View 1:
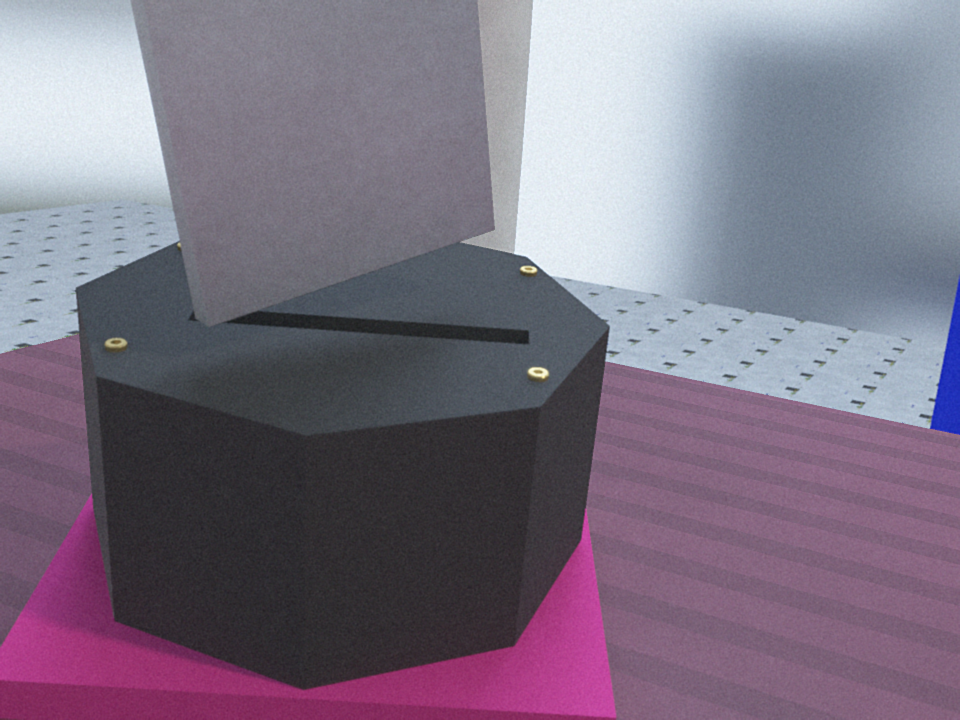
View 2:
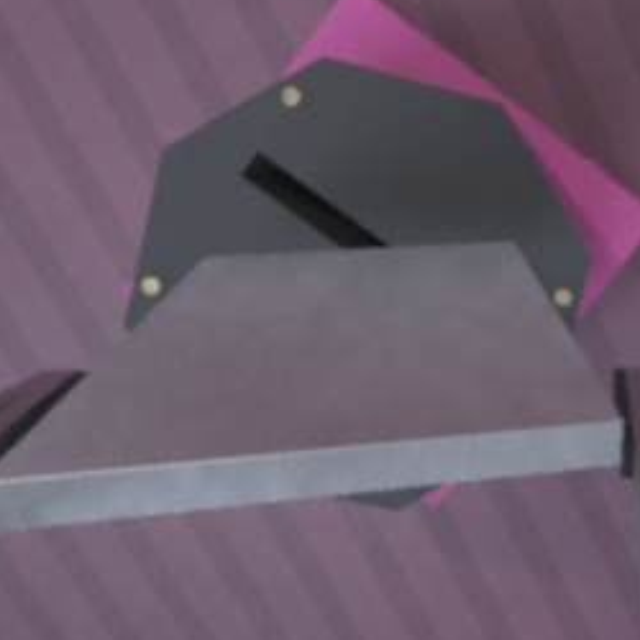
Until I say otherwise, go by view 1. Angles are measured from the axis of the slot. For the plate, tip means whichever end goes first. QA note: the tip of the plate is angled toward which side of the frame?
Right
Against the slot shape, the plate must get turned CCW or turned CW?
CW
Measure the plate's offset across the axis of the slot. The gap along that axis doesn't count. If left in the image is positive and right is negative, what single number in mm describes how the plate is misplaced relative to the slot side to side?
+1.4 mm
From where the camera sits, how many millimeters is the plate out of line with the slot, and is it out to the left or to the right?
1.4 mm, to the left
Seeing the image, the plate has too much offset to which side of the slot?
The left
